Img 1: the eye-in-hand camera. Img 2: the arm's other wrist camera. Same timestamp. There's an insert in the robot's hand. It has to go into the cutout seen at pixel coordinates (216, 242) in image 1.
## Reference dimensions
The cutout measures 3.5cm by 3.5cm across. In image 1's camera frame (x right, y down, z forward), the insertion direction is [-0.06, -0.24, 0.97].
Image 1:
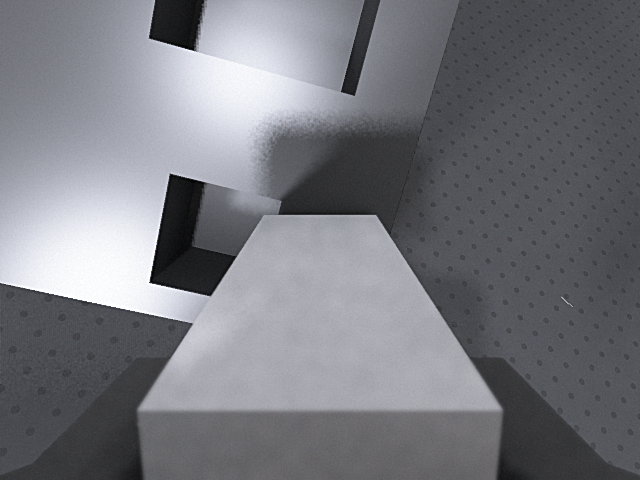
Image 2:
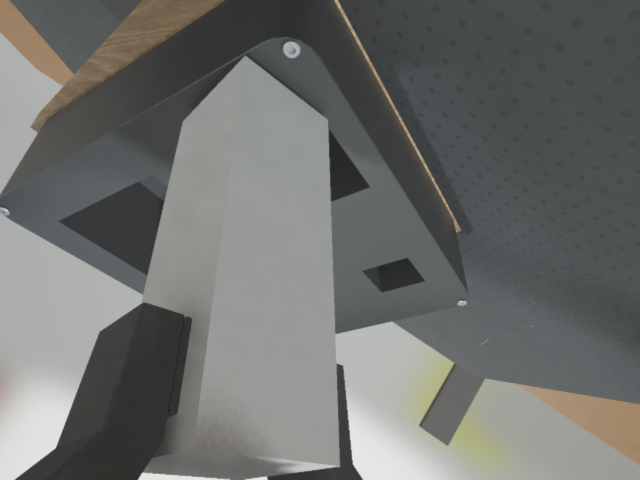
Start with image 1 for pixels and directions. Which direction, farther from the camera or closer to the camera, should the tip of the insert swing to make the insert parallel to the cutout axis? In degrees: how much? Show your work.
If it were straight, the insert would be seen about 18° from end-on
It's seen about 17° from end-on
Its rear end leans 18 - 17 = 1° closer to the camera, so its tip points farther from the camera
Answer: closer, 1 degree
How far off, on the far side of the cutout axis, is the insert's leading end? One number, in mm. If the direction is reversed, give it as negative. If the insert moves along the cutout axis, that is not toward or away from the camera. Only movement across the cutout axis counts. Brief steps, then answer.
Image 1: tip at (319, 268), cutout at (216, 242)
Image 2: tip at (255, 120), cutout at (309, 174)
Let g be the gap along the axis, d the offset away from image 1's camera, and s the offset to the right in image 1
s ≈ 32.5 mm
In image 1 it looks -8.9 mm out along the axis: 0.28 g + 0.89 d - 0.37 s = -8.9
In image 2 it looks -16.6 mm out along the axis: 0.71 g - 0.44 d - 0.55 s = -16.6
Solving: g = 3.3 mm, d = 2.5 mm
Answer: 2.5
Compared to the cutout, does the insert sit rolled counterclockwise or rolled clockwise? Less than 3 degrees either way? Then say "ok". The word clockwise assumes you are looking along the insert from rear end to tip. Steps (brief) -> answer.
Across its tip, its midline runs from (265, 268) to (374, 268)
Matched to the cutout, that would run from (266, 255) to (372, 281)
So it's rolled about 15° counterclockwise
Answer: counterclockwise
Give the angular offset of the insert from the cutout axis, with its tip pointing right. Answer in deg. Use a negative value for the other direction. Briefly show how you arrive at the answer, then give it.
Tip at (319, 268)
50 mm back along its center line: (319, 337)
If it were straight, that would be at (335, 340)
The difference has a component of 15.7 px left
At about 4.79 px/mm, that's 15.7 / 4.79 = 3.3 mm
Its rear end leans asin(3.3 / 50) = 4° that way, so its tip points right
Answer: 4
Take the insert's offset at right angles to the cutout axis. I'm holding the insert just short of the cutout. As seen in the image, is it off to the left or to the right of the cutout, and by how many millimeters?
To the right, 32.5 mm
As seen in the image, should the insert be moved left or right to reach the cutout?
Left
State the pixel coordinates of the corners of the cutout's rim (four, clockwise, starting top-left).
(169, 173), (285, 201), (259, 307), (149, 283)
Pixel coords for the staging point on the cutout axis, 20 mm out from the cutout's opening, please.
(205, 261)
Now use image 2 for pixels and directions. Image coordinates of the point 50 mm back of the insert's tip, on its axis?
(242, 249)
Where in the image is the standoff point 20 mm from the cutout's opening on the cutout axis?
(307, 215)
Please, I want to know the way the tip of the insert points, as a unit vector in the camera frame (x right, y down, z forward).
[-0.01, -0.83, 0.55]
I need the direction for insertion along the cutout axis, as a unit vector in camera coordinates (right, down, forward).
[0.02, -0.80, 0.60]
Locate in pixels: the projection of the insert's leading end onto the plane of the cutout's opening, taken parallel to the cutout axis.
(256, 114)
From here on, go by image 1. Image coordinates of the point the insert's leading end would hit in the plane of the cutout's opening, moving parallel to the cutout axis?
(319, 265)
